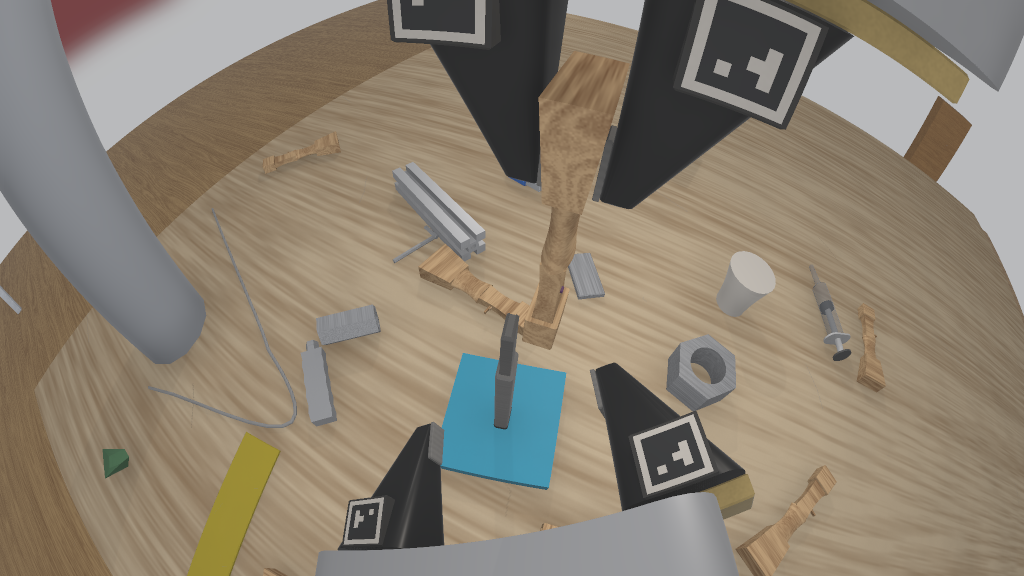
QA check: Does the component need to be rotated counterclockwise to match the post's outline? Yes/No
Yes

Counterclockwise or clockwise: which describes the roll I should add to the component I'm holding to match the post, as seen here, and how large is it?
Counterclockwise, 8.4°.

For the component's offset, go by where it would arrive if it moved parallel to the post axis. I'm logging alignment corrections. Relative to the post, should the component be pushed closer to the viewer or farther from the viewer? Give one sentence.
It should be pushed closer to the viewer.

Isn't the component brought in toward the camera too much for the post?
No

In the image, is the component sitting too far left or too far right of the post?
Right
